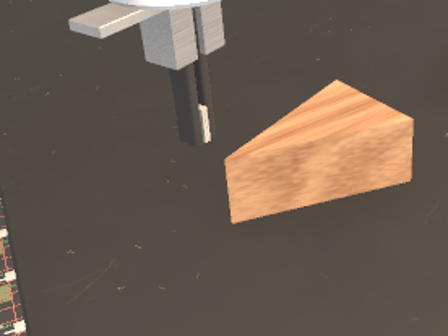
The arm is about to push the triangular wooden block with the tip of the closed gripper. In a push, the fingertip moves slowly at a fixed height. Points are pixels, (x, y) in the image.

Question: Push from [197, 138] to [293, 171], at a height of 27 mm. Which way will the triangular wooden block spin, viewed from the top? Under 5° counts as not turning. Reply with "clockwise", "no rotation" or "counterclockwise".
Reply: counterclockwise
